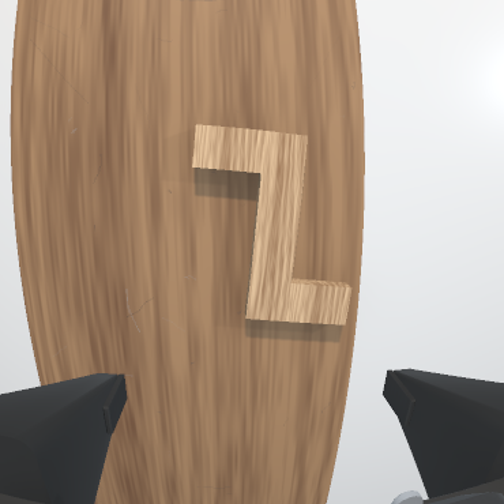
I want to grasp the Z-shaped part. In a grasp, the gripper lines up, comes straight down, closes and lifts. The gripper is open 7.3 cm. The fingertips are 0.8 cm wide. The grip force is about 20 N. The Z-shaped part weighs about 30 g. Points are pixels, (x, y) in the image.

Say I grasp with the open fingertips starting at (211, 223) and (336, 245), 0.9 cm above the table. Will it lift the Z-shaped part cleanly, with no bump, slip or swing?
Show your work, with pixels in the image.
Way in: clear.
The fingers overlap it by 0.3 cm from their tips.
Width at the pads: 2.3 cm
Once gripped, the pads press on it about 5° from head-on.
Weight: about 30 g
Center of mass: (275, 228), 0.3 cm horizontally from the middle of where it's gripped
The pads can hold that.
Answer: Yes.
